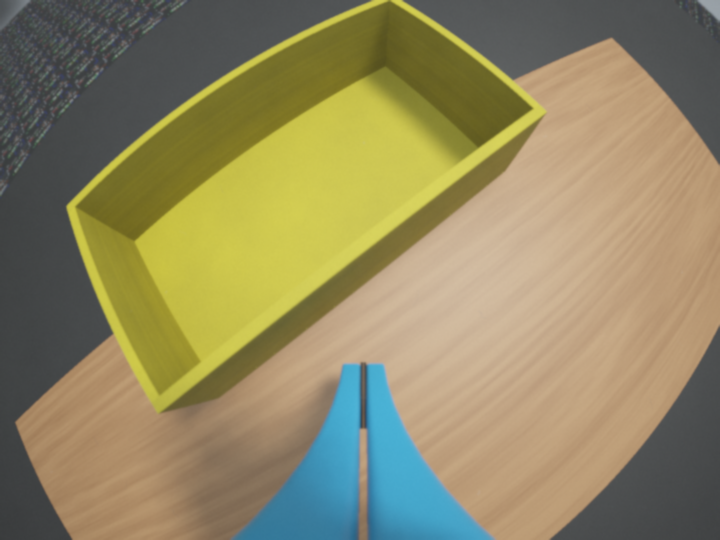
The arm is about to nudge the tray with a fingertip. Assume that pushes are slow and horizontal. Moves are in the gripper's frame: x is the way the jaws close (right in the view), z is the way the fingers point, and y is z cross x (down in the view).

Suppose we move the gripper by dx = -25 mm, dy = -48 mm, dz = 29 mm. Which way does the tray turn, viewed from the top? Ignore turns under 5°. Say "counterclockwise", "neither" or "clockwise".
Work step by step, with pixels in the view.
The push goes from (363, 377) to (296, 222).
In the view, it goes mostly up.
The center of mass is at (303, 182). Projected to the push's height, it's at (301, 177).
The push's line passes left of the center of mass.
Pushing up, left of the center of mass, turns it clockwise.
Answer: clockwise

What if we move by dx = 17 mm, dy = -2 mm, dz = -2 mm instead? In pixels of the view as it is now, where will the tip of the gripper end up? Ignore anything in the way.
(412, 375)

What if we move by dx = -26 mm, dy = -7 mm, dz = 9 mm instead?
(292, 344)

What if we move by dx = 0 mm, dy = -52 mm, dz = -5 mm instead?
(363, 228)

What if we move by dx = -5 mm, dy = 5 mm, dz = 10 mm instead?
(348, 372)

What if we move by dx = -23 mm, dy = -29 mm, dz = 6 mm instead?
(291, 291)
